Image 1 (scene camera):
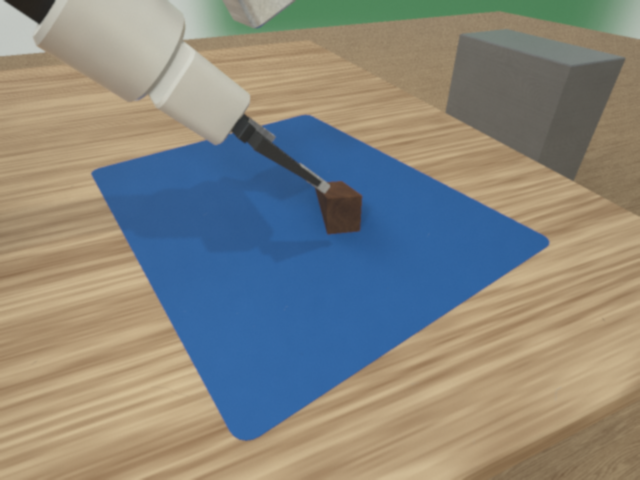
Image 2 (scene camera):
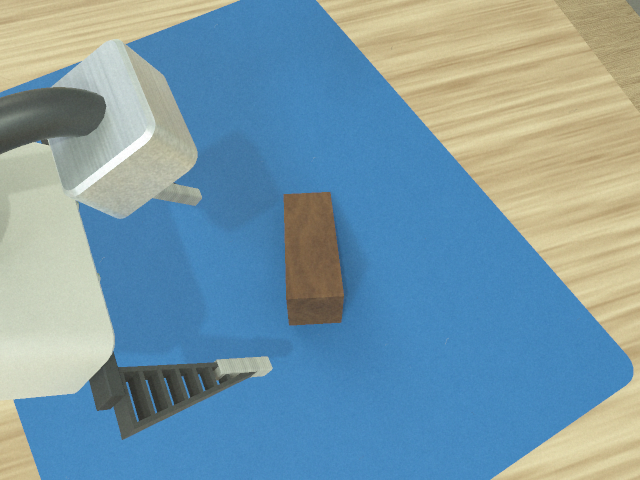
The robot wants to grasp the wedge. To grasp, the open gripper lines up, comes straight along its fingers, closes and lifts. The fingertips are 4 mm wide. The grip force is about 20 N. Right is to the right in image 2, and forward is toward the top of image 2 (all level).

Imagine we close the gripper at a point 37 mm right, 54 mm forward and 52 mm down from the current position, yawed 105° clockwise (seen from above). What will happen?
The fingers miss it, and close on air.
